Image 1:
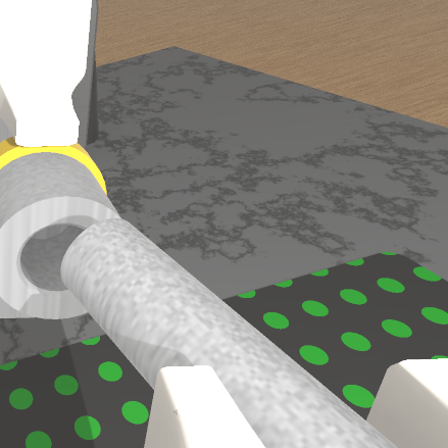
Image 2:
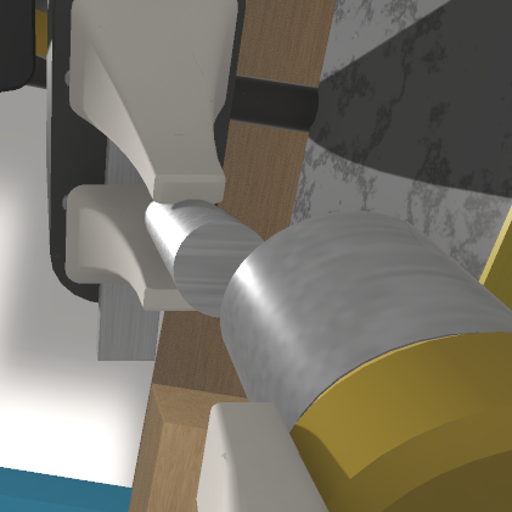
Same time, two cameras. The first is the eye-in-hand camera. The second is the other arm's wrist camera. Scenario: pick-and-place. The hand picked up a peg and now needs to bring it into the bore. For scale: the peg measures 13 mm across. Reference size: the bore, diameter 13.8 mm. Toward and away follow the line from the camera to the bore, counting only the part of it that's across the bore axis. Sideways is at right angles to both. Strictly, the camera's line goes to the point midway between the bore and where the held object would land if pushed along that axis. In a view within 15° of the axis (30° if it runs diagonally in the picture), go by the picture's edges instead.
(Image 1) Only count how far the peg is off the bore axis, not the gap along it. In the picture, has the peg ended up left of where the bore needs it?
No

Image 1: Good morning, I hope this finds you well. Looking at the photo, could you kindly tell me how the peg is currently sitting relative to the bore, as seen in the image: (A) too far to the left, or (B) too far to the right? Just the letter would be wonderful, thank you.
B

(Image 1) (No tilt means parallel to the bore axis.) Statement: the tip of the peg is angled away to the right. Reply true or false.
false

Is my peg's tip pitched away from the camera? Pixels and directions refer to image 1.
No.

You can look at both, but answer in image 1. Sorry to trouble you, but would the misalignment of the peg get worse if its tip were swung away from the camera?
No

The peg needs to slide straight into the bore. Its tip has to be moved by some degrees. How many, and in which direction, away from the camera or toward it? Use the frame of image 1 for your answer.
13.8 degrees, away from the camera.

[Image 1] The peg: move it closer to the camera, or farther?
Farther

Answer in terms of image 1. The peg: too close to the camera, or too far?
Too close

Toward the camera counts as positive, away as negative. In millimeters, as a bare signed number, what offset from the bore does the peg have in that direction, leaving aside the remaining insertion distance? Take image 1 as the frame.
7.0
